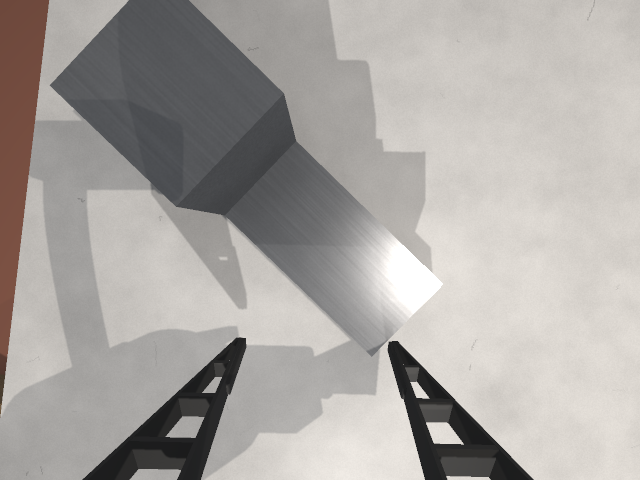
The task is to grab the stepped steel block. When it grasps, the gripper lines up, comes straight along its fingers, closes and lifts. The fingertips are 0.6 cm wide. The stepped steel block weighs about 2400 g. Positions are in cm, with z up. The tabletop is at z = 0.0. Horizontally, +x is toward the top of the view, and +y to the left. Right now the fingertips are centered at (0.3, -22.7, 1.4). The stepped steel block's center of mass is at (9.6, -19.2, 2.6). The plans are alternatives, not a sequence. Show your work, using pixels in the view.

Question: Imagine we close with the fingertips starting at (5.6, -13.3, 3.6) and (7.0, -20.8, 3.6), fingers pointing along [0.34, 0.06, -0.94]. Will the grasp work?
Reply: Open fingertips: (113, 246) and (275, 215)
Their height above the table: 3.6 cm
Way in: clear.
Between the pads: nothing. They close 0.7 cm to the side of it.
Answer: No.

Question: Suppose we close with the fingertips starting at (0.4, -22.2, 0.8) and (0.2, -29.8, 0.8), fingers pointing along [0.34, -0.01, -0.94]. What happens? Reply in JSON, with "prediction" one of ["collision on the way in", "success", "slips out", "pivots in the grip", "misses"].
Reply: Open fingertips: (309, 338) and (445, 341)
Their height above the table: 0.8 cm
Way in: clear.
The fingers overlap it by 0.7 cm from their tips.
They meet a corner or a slope.
That's too steep for friction to hold.
Answer: {"prediction": "slips out"}

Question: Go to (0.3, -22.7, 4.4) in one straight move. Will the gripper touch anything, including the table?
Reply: Path of the gripper's tip: (317, 343) to (316, 369)
Height above the table: 1.4 cm to 4.4 cm
Nothing is in the way.
Answer: No.
